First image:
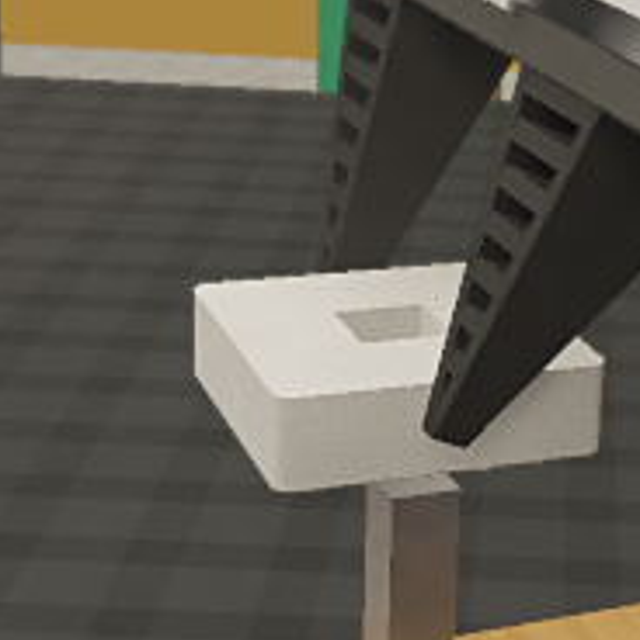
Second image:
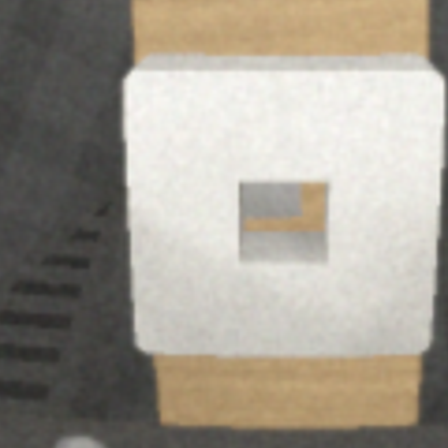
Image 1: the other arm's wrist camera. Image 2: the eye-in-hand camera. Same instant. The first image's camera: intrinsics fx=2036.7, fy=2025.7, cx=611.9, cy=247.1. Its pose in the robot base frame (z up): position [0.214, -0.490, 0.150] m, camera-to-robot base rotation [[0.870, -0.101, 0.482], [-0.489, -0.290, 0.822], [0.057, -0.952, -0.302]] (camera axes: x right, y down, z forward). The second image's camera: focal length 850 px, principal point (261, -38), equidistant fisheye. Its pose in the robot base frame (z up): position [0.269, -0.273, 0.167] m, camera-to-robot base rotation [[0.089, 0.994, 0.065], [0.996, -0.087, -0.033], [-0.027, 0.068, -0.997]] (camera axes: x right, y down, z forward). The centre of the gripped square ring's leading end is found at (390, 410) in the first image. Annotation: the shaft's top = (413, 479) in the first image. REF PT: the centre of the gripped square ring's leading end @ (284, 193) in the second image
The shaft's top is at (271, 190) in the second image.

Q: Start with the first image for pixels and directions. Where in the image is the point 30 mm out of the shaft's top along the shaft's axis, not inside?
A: (420, 251)
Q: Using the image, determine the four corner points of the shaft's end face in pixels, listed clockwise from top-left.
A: (367, 470), (434, 461), (460, 488), (391, 498)
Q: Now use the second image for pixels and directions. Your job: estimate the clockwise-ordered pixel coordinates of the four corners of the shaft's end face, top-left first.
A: (241, 163), (300, 162), (301, 217), (243, 218)
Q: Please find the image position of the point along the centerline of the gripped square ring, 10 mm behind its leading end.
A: (284, 218)
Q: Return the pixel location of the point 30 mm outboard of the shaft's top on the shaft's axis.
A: (267, 272)
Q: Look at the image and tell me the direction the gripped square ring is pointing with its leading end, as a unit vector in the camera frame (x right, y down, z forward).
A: [0.03, -0.07, 1.00]
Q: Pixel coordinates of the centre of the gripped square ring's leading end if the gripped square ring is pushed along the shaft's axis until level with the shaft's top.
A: (284, 174)
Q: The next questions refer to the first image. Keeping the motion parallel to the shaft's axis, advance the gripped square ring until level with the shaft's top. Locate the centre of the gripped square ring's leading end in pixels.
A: (388, 476)
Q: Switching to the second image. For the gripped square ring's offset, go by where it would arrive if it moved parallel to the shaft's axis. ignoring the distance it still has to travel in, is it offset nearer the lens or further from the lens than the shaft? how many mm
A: nearer the lens, 2.7 mm
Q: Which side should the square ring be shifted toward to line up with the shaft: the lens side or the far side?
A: the far side
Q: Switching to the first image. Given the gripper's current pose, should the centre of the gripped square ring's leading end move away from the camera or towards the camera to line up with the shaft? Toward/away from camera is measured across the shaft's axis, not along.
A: towards
